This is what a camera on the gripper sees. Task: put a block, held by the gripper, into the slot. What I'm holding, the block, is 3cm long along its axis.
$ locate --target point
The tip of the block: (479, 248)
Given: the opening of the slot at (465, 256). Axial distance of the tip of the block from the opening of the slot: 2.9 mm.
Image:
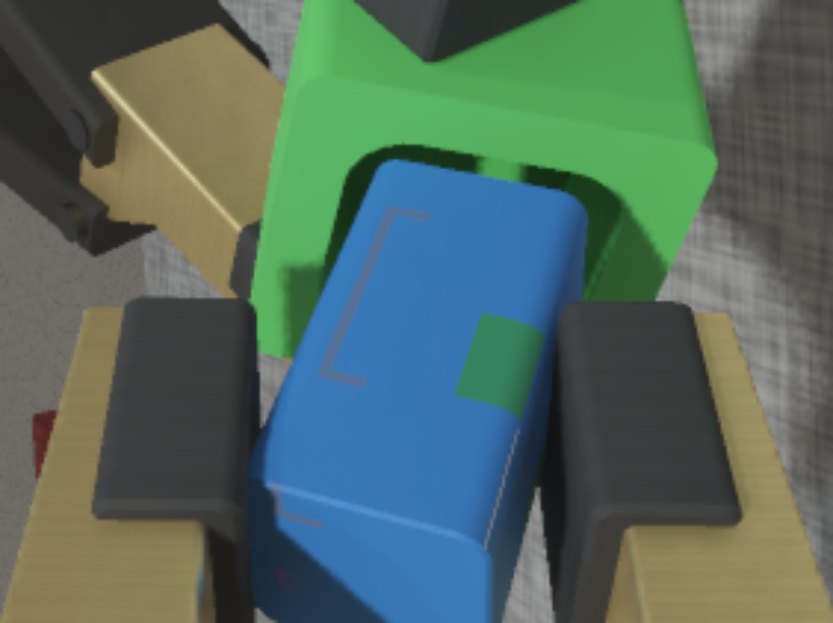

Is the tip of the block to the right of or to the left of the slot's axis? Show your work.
Tip at (479, 248), slot at (465, 256)
Gap along the axis ≈ 2.9 mm
Pushed straight in, it lands at (479, 222)
Its miss has a component of 14.3 px right
Scale that way ≈ 12.21 px/mm
Offset = 14.3 / 12.21 = 1.2 mm
Answer: Right
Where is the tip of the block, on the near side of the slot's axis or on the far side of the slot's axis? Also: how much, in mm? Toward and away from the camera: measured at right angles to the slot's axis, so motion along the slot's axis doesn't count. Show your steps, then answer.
Tip at (479, 248), slot at (465, 256)
Gap along the axis ≈ 2.9 mm
Pushed straight in, it lands at (479, 222)
Its miss has a component of 34.4 px to the near side
Scale that way ≈ 8.54 px/mm
Offset = 34.4 / 8.54 = 4.0 mm
Answer: Near side, 4.0 mm
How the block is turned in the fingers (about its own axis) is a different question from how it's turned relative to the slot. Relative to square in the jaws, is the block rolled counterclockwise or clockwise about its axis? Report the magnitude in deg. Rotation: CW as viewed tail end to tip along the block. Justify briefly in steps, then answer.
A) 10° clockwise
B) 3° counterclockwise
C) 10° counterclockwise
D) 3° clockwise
Across its tip, its midline runs from (379, 227) to (584, 270)
Square in the fingers, that would run from (379, 223) to (583, 274)
So it's rolled about 3° counterclockwise
Answer: B
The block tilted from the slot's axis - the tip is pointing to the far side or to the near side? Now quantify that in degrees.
Near side, 1°
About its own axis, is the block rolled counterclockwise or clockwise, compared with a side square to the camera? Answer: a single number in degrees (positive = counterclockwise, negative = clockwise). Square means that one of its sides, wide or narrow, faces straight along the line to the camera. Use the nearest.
+13
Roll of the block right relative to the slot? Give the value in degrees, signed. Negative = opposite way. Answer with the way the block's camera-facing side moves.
-13
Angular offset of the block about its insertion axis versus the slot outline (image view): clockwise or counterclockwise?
counterclockwise
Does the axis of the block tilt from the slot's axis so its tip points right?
Yes
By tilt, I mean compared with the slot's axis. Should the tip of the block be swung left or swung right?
It should be swung left.
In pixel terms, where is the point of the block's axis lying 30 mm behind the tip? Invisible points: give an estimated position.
(364, 580)
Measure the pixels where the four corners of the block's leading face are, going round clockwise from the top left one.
(375, 152), (590, 193), (579, 340), (383, 296)
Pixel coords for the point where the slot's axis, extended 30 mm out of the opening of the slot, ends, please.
(466, 588)
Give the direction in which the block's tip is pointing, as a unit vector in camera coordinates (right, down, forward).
[0.32, -0.59, 0.74]
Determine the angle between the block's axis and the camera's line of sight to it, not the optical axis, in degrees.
49°
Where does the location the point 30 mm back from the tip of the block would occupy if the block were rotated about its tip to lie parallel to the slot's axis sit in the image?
(484, 595)
